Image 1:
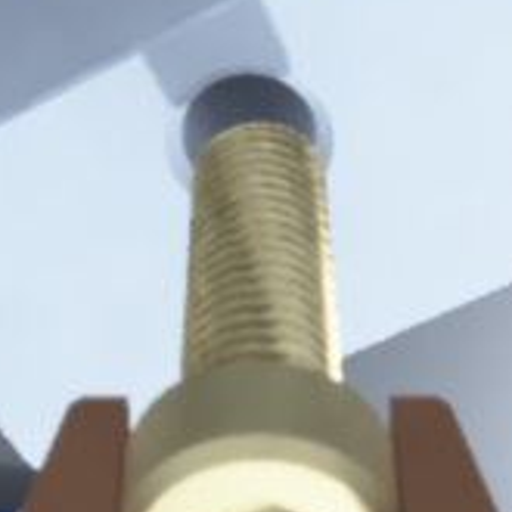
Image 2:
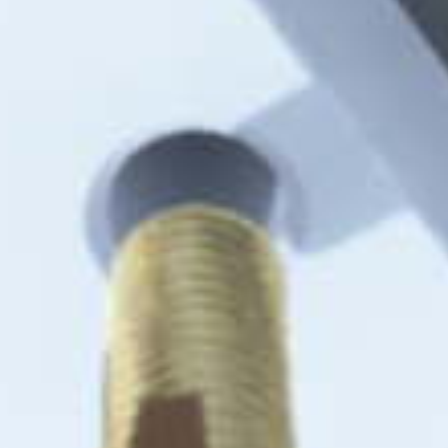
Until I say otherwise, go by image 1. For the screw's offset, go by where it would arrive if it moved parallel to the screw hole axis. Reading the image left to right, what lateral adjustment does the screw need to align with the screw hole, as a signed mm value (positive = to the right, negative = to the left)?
-1.3 mm
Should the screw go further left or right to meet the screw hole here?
left
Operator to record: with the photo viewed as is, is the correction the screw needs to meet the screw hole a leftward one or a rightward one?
Leftward
